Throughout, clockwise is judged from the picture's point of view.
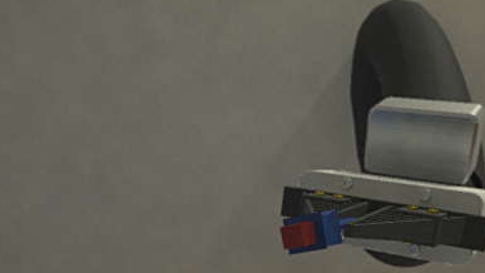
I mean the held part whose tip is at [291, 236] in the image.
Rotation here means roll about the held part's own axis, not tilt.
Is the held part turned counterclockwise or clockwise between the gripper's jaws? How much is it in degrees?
counterclockwise, 20°
